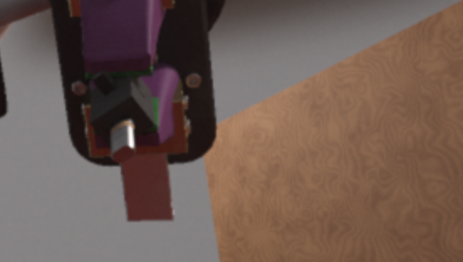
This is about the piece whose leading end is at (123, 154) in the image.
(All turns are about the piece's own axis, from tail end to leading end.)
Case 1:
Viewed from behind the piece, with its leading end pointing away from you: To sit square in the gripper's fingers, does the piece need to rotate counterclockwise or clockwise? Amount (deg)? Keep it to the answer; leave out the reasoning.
30 deg counterclockwise
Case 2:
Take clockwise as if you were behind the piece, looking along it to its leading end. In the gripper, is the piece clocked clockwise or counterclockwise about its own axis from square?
clockwise
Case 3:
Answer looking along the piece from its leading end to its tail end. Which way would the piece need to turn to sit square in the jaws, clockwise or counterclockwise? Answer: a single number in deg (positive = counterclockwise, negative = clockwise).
-30
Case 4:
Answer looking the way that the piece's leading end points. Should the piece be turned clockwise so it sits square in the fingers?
no
